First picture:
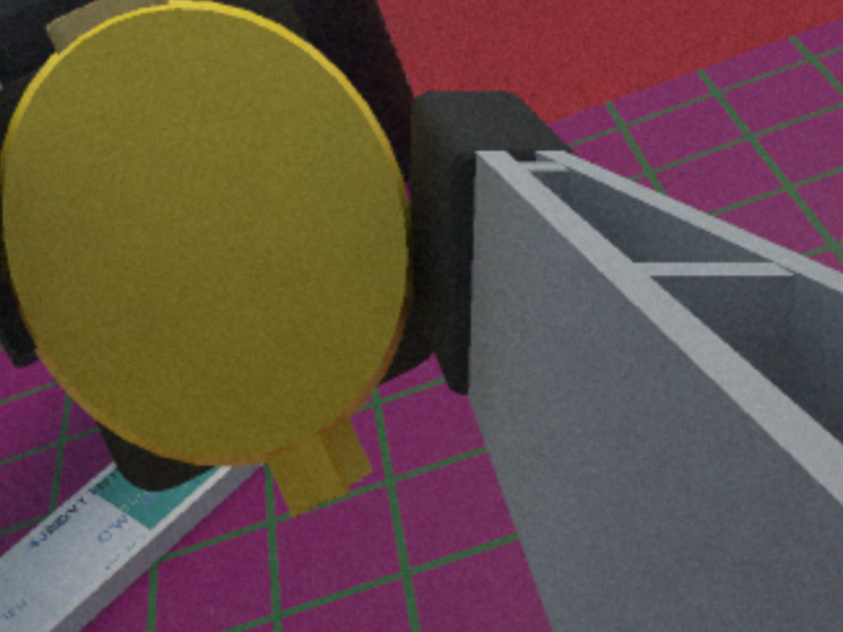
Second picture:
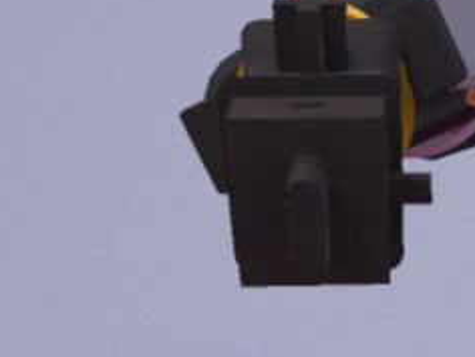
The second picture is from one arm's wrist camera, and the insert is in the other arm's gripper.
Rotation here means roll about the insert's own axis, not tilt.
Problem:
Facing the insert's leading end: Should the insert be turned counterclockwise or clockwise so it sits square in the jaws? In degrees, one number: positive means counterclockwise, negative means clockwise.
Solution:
25
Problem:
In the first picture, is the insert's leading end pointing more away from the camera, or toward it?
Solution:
Away
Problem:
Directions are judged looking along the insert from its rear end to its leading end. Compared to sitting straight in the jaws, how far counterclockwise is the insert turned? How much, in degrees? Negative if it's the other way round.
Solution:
25
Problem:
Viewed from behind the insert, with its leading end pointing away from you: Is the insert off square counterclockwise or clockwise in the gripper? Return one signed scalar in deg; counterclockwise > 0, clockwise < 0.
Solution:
25
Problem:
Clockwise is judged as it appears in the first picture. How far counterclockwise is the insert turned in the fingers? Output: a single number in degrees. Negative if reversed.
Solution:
25
